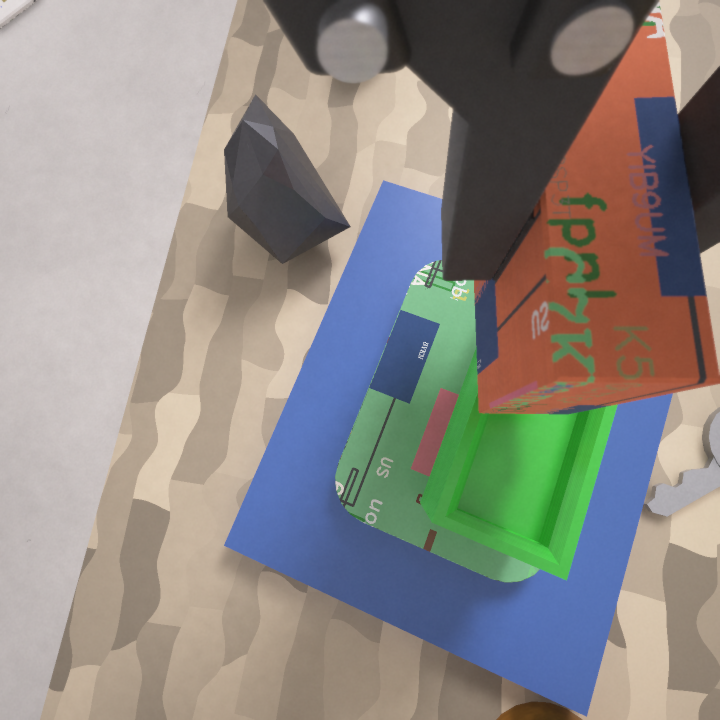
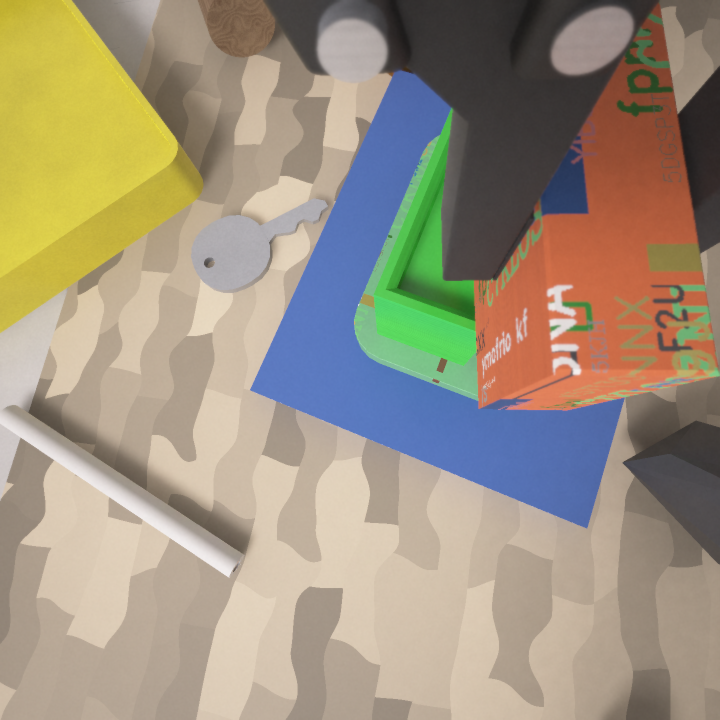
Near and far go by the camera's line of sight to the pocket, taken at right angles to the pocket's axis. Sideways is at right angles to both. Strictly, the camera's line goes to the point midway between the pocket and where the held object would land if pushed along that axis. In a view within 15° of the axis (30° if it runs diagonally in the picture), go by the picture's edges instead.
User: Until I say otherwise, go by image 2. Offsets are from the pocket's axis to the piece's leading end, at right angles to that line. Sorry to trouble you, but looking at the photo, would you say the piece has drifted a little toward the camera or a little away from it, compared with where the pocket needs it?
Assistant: toward
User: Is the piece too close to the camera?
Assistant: Yes.
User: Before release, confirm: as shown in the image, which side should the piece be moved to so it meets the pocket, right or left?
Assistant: Left
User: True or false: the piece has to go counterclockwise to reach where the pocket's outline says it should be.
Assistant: False.
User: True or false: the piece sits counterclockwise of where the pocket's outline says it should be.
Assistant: True.
